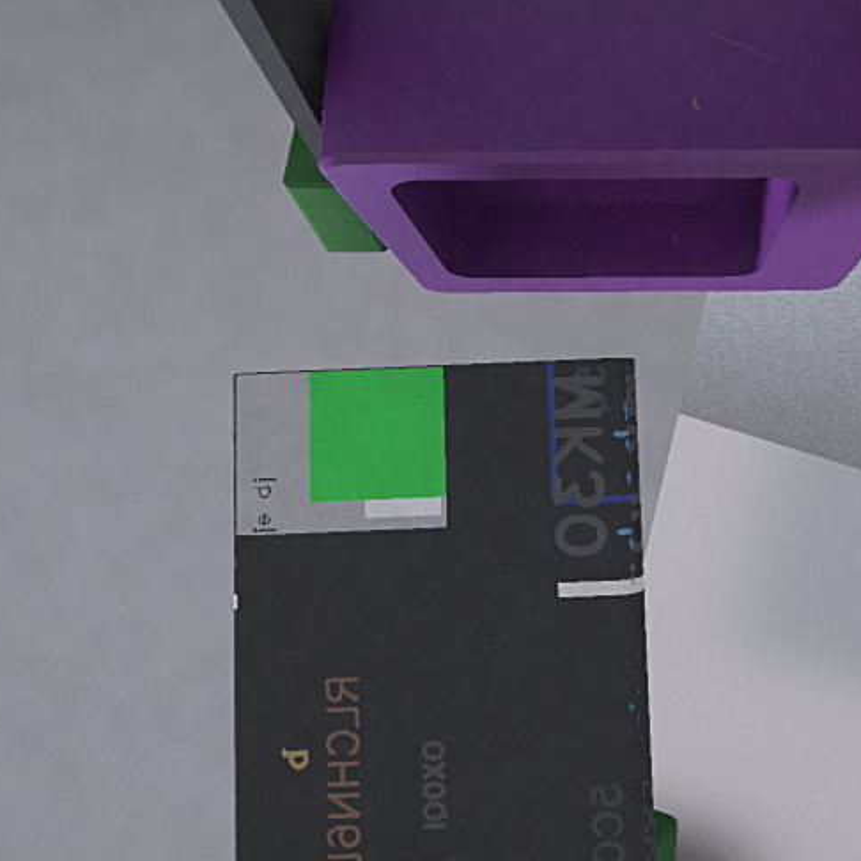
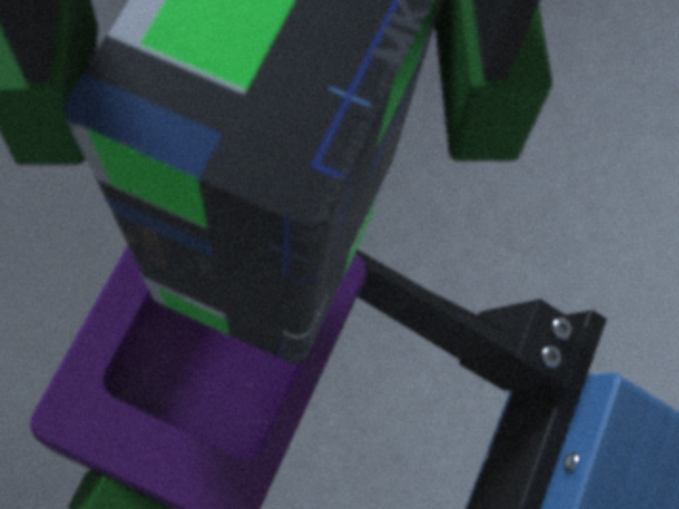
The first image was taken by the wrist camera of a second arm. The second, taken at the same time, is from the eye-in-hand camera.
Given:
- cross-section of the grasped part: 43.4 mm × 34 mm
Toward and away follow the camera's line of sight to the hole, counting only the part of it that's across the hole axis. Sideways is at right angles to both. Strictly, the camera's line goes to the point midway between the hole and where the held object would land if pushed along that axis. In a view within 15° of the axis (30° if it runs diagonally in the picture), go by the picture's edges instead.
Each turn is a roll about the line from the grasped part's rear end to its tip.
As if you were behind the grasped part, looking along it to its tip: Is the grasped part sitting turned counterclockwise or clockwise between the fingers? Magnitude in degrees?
clockwise, 26°
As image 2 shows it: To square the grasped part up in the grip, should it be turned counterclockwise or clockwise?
counterclockwise
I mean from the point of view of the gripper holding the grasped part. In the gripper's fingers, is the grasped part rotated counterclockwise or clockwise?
clockwise
